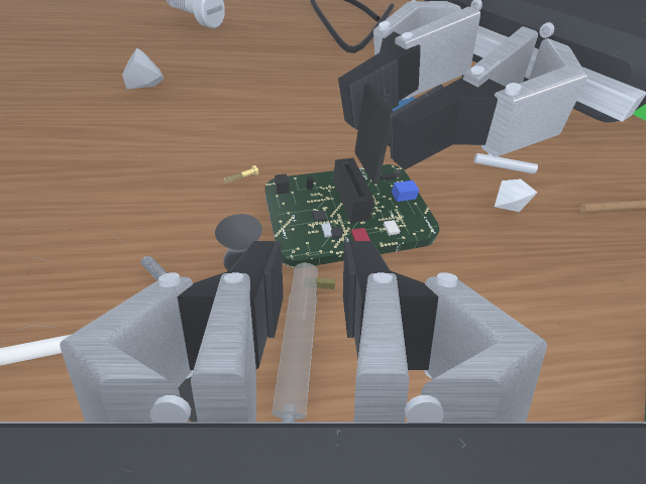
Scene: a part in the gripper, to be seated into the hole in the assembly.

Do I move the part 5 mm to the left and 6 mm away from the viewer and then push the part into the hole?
No. Tilt the part's top 2.1 degrees toward the viewer, pivoting on its leading end. Then make that move, and slide it straight in.
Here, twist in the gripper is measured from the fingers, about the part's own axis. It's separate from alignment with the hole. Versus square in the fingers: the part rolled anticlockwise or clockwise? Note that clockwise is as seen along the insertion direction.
clockwise
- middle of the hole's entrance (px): (353, 178)
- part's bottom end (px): (365, 167)
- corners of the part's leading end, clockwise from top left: (354, 152), (358, 152), (378, 184), (373, 184)
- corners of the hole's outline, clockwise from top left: (344, 163), (348, 162), (364, 195), (359, 196)
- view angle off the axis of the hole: 50.9 degrees
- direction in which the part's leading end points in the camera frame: [-0.06, 0.66, 0.74]
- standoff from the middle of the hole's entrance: 12 mm
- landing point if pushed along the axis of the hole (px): (361, 187)
